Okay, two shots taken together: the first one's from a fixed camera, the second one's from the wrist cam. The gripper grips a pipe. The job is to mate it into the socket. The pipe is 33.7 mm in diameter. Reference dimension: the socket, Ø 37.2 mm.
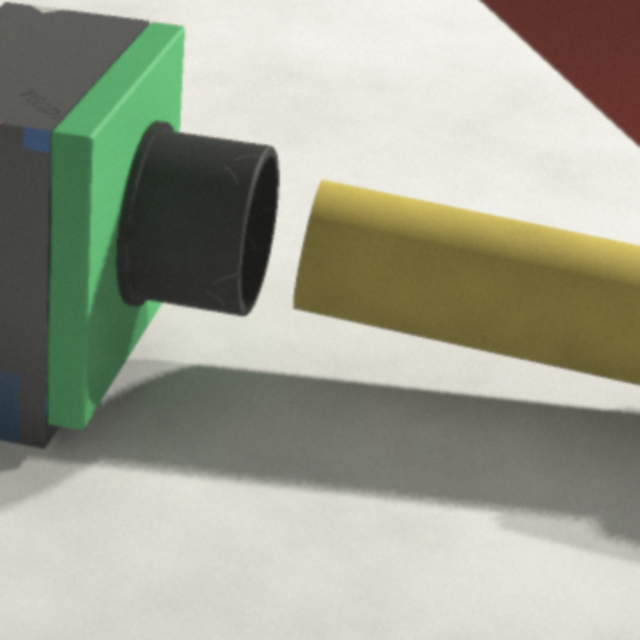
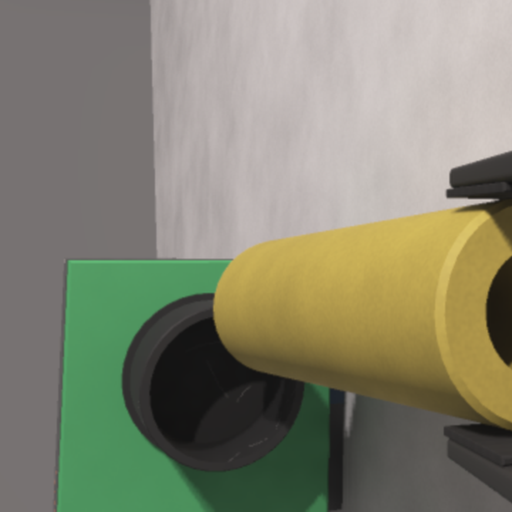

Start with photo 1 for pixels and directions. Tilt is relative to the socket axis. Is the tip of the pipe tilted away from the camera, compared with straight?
No
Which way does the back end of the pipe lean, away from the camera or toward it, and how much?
Away from the camera, 4.4 degrees.
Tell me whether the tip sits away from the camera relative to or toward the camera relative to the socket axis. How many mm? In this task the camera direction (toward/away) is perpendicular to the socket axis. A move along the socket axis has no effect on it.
24.0 mm away
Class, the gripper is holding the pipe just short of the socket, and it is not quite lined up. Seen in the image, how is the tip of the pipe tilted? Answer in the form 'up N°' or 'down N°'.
up 3.0°
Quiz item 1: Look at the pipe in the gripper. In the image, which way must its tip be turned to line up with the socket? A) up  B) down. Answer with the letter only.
B
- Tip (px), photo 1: (308, 244)
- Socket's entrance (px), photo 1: (259, 231)
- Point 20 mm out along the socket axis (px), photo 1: (341, 244)
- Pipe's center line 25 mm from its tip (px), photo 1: (405, 265)
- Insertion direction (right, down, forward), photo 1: [-0.95, -0.16, 0.27]
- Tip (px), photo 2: (279, 305)
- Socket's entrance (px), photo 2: (225, 388)
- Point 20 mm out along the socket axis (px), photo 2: (240, 399)
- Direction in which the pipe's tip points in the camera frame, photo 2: [-0.48, 0.13, 0.87]
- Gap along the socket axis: 8.3 mm
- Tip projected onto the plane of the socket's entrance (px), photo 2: (271, 304)
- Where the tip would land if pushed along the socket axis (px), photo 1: (276, 239)
